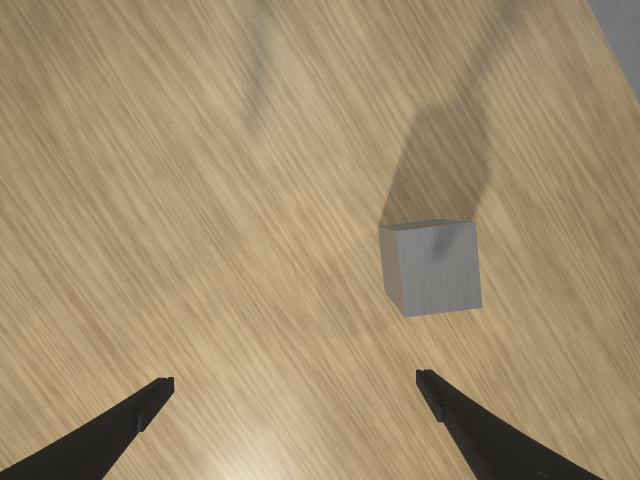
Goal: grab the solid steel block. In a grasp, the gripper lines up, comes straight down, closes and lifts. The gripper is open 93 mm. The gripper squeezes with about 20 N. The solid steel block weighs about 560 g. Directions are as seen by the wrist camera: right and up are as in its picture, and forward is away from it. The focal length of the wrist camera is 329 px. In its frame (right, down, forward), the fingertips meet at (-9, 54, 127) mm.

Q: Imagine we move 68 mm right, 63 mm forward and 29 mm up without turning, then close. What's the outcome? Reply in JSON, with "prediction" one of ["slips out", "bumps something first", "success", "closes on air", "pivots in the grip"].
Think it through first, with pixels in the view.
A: Open fingertips: (340, 285) and (501, 281)
Their height above the table: 12 mm
Way in: clear.
The fingers overlap it by 34 mm from their tips.
Width at the pads: 37 mm
Once gripped, the pads press on it about 5° from head-on.
Weight: about 560 g
Center of mass: (423, 262), 14 mm horizontally from the middle of where it's gripped
The pads can hold that.
Answer: {"prediction": "success"}
